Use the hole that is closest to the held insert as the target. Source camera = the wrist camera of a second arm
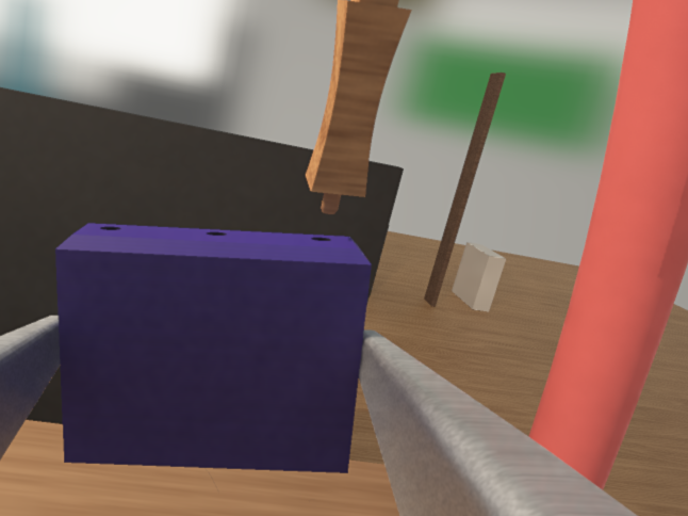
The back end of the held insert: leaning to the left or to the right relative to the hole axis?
right

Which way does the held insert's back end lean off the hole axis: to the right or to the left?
right

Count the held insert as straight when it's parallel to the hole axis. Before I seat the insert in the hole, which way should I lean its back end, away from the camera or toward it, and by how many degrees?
Away from the camera, by 12 degrees.

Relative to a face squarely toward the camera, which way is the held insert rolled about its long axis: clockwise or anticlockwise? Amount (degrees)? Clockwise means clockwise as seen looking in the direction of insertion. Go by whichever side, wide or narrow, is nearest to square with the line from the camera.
Unclear from this view: somewhere between 6° anticlockwise and 35° anticlockwise. I'd look again from closer, or from another side.

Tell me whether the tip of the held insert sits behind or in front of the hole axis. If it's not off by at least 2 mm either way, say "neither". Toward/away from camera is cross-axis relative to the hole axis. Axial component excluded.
behind

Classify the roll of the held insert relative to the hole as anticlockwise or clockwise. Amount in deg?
Can't tell exactly from this view: probably between 23° clockwise and 6° anticlockwise. A closer look or another angle would help.

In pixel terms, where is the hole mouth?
[321, 239]

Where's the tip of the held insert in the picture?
[328, 212]

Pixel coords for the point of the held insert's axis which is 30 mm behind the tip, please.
[359, 66]

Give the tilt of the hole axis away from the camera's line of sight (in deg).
74°

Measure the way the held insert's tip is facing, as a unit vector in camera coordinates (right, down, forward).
[-0.13, 0.90, 0.42]

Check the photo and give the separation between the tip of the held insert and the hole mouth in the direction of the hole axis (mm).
4.1 mm

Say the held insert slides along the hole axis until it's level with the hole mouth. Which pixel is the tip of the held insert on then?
[326, 231]
